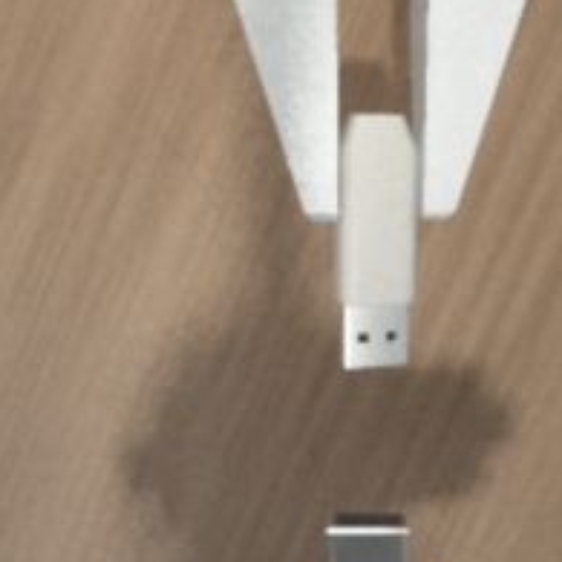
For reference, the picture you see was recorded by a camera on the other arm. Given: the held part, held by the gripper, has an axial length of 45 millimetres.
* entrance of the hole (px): [368, 520]
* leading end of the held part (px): [373, 363]
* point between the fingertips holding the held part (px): [377, 216]
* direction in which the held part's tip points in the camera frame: [-0.01, 0.97, 0.25]
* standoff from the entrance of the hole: 27.8 mm
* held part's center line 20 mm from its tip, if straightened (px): [373, 256]
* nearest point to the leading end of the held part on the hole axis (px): [368, 375]
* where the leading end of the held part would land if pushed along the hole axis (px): [373, 502]

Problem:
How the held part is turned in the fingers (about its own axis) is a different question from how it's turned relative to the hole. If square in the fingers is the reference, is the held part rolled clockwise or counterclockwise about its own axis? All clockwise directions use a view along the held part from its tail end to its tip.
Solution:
counterclockwise

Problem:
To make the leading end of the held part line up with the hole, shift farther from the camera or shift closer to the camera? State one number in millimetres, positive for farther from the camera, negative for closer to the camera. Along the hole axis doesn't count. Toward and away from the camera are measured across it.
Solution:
-7.8

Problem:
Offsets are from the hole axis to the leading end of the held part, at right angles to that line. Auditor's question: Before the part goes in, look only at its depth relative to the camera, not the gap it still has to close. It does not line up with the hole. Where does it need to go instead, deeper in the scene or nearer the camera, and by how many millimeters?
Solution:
Nearer the camera, 7.8 mm

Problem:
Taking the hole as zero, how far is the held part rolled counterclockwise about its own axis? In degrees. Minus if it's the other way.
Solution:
17

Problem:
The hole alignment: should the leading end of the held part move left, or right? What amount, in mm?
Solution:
0.9 mm left

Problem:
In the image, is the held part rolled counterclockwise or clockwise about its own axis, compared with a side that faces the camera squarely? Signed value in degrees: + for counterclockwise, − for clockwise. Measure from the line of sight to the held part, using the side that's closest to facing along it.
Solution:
16
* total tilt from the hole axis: 2°
